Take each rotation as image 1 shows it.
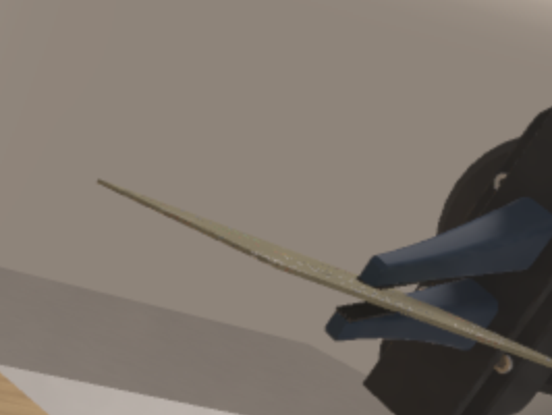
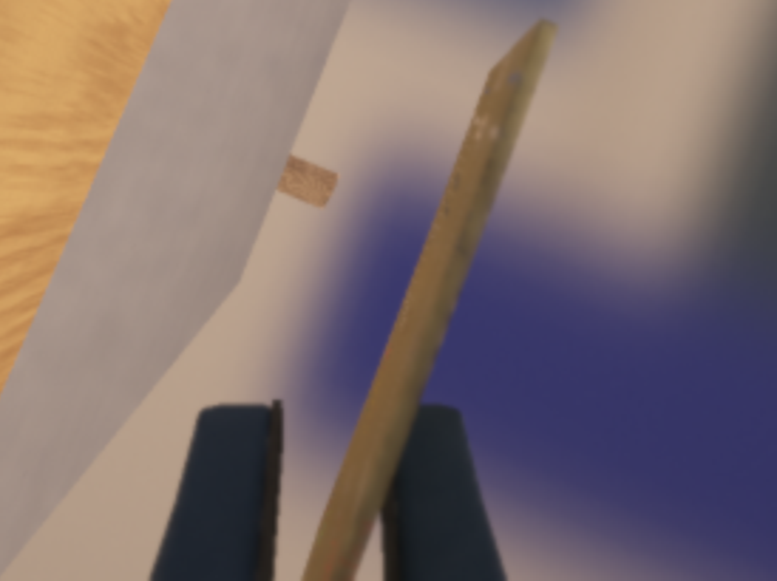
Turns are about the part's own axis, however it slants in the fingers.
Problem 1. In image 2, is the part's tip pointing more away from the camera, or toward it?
Away

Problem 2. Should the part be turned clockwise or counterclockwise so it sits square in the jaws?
Clockwise

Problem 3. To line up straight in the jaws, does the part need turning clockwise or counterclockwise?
Clockwise
